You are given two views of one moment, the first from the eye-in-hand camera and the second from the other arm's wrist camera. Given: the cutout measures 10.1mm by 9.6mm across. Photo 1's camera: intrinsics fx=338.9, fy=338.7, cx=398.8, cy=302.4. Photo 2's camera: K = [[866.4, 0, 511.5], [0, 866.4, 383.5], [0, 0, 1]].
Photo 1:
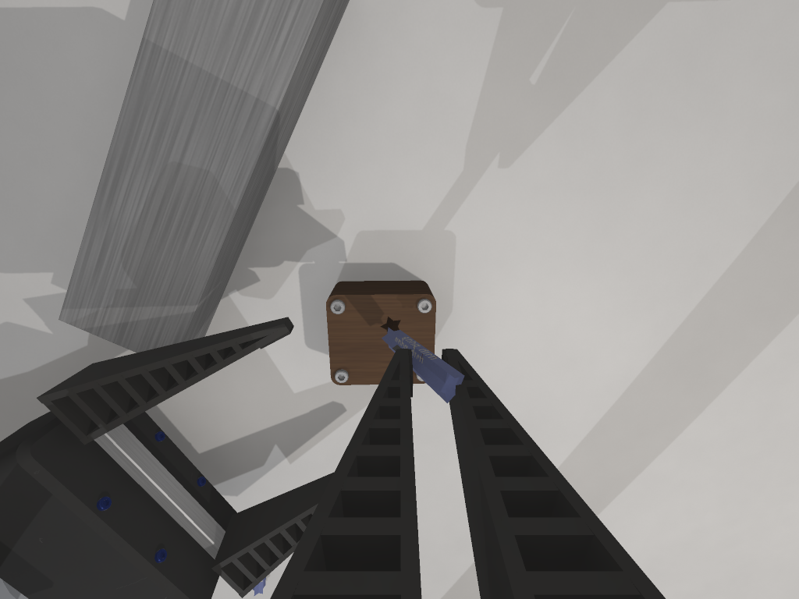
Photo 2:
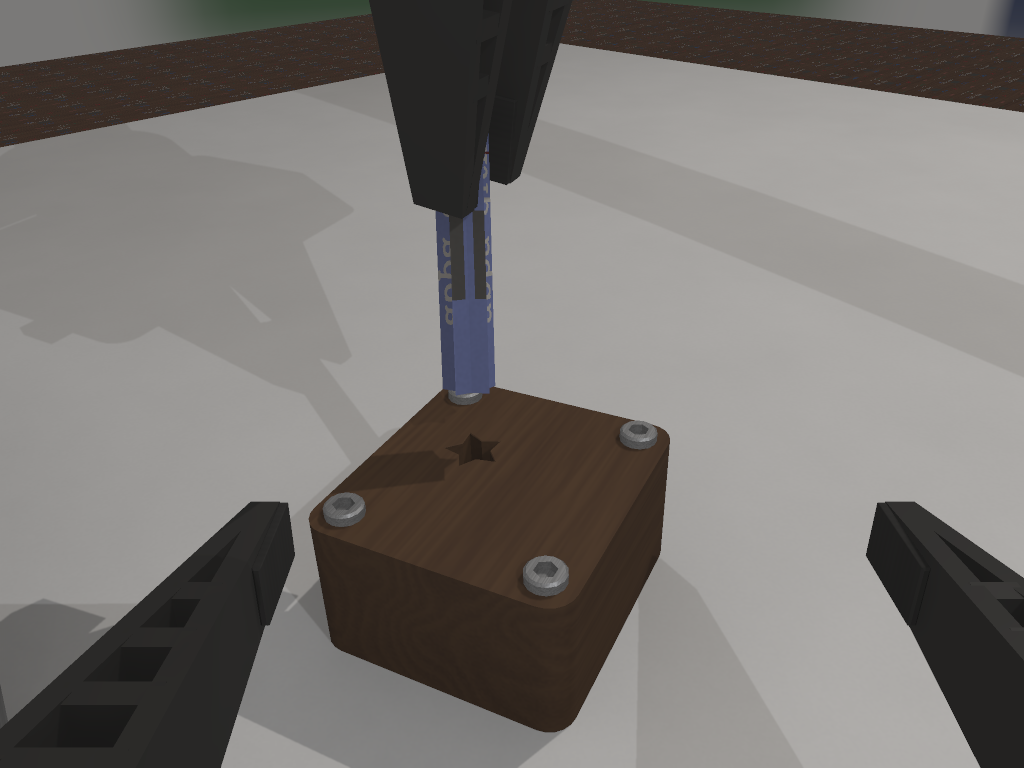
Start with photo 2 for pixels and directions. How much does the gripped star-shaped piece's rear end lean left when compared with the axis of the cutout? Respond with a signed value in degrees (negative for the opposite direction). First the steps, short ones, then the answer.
Tip at [470, 389]
20 mm back along its center line: [466, 272]
If it were straight, that would be at [464, 282]
The difference has a component of 2.7 px right
At about 6.14 px/mm, that's 2.7 / 6.14 = 0.4 mm
Its rear end leans asin(0.4 / 20) = 1° that way, so its tip points left
=> -1

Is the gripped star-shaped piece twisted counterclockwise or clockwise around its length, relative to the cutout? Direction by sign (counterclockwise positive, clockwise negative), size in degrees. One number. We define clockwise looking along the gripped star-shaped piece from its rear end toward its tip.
0

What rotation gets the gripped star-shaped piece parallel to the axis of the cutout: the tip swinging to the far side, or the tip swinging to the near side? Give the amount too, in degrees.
Far side, 18°
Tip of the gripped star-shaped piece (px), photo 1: [391, 337]
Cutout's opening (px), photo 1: [391, 326]
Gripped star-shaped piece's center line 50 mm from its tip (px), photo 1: [441, 378]
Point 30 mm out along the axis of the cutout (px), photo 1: [393, 354]
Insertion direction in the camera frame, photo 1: [-0.04, -0.30, 0.95]
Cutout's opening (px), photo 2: [473, 449]
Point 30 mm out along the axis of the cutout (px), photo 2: [465, 296]
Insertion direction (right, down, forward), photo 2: [0.02, 0.86, 0.51]
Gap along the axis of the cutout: 12.6 mm
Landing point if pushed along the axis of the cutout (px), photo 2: [473, 449]
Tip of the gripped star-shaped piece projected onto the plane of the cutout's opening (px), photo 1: [391, 326]
